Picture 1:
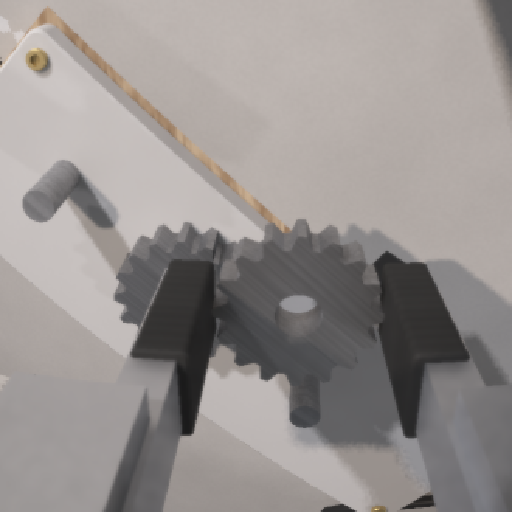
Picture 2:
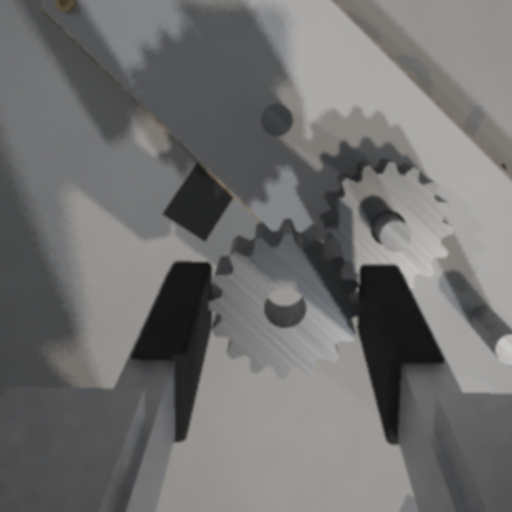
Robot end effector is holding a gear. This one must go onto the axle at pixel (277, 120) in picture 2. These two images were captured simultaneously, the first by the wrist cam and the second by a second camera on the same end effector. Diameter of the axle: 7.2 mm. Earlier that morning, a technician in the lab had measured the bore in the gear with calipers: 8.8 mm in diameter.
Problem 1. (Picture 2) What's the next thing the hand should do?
Swing the gear's back end 7° up in the image, pivoting on its leading end. Shift the gear 1.6 mm left and 37.2 mm up in the image. Then push it straight on.
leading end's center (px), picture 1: [298, 294]
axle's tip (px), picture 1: [304, 417]
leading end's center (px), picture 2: [284, 287]
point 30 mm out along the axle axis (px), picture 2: [279, 129]
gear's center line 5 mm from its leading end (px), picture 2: [284, 298]
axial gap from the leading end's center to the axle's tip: 3.0 mm
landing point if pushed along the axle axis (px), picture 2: [284, 282]
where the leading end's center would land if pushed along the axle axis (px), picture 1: [298, 285]
